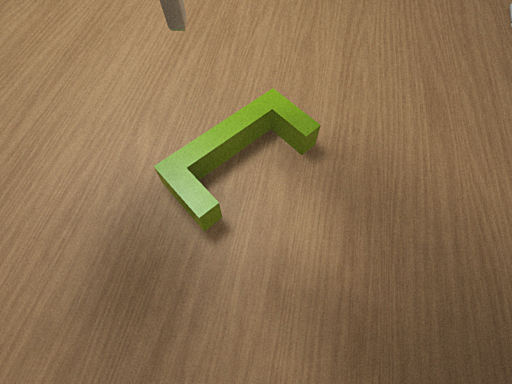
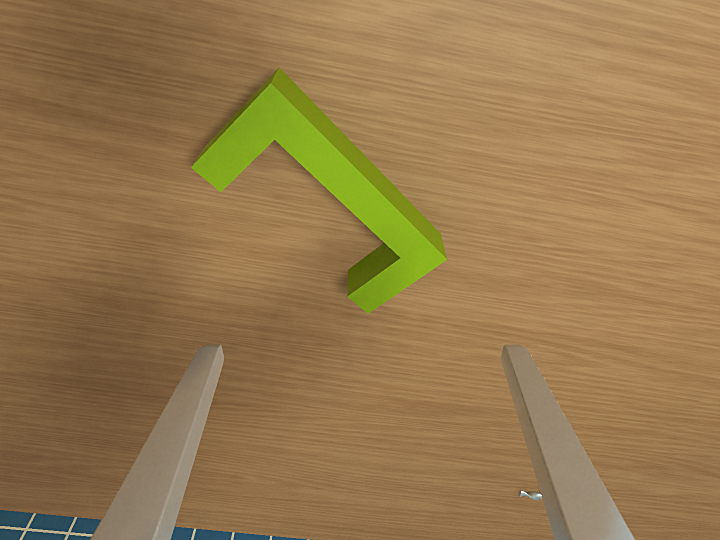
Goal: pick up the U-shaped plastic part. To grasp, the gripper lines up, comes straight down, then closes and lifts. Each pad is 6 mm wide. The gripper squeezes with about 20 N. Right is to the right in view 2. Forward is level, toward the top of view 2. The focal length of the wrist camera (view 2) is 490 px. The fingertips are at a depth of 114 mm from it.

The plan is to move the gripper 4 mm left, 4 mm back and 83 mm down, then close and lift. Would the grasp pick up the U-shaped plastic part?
No

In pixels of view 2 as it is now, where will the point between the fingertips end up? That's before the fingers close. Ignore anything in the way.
(350, 197)
